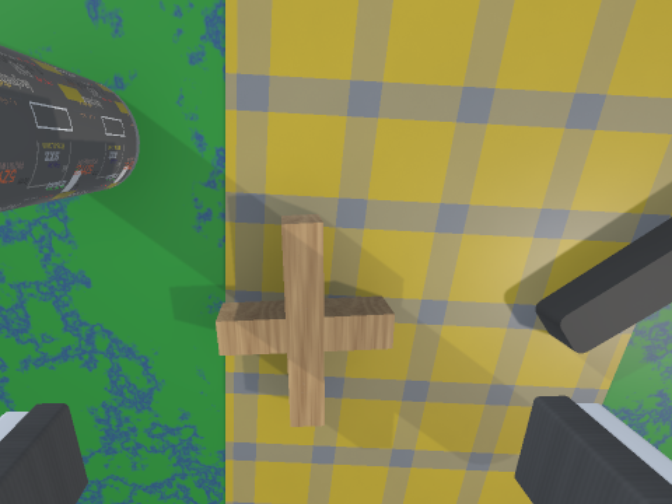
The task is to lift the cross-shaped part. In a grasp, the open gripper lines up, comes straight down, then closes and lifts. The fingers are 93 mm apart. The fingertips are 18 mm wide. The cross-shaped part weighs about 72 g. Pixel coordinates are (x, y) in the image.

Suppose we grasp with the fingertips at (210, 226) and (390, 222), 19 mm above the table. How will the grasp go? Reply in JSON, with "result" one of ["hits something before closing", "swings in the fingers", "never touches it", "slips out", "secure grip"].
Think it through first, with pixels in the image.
Way in: clear.
The fingers overlap it by 11 mm from their tips.
Width at the pads: 20 mm
Once gripped, the pads press on it head-on.
Weight: about 72 g
Center of mass: (303, 324), 56 mm horizontally from the middle of where it's gripped
The pads can hold that.
Answer: {"result": "secure grip"}
